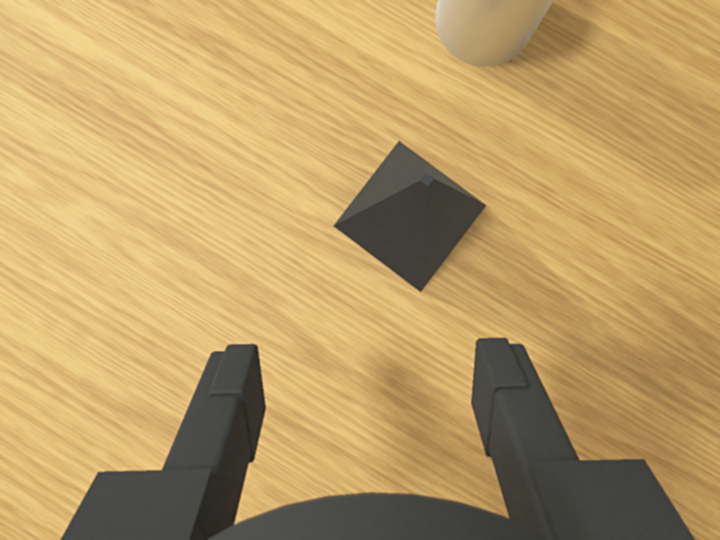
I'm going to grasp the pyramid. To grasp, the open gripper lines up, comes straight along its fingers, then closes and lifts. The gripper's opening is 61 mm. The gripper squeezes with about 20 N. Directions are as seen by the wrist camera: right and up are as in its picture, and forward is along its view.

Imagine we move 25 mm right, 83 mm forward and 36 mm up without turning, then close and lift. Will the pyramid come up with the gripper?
No.

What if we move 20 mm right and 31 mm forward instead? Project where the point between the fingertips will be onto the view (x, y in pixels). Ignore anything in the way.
(423, 357)

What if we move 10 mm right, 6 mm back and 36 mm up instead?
(405, 248)
